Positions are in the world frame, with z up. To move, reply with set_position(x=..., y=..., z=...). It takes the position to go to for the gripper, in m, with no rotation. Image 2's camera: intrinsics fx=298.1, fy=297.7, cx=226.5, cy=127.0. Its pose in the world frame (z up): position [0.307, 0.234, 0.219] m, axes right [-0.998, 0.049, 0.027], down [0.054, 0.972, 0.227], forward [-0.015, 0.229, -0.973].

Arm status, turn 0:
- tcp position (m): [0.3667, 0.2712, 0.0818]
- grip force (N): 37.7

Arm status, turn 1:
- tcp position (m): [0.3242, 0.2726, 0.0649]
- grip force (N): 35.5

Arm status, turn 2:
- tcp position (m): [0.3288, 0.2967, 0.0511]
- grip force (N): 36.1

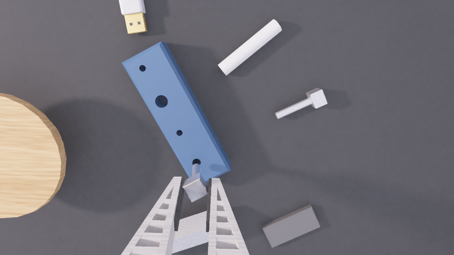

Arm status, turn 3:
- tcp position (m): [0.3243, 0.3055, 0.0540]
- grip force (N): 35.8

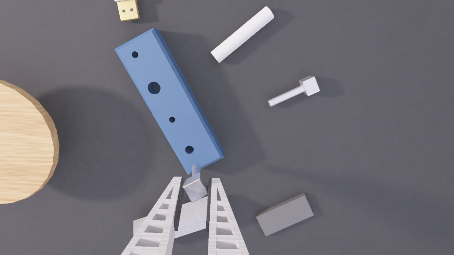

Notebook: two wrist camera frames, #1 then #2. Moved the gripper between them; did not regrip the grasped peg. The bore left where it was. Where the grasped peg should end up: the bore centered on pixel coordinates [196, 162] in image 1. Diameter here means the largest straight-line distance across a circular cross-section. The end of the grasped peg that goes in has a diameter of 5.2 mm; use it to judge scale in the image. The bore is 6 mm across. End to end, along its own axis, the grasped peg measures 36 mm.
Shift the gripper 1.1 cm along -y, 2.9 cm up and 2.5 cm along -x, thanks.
set_position(x=0.2993, y=0.2945, z=0.0830)
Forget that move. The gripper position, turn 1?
[0.3242, 0.2726, 0.0649]
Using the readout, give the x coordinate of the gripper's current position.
0.3243
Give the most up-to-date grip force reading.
35.8 N
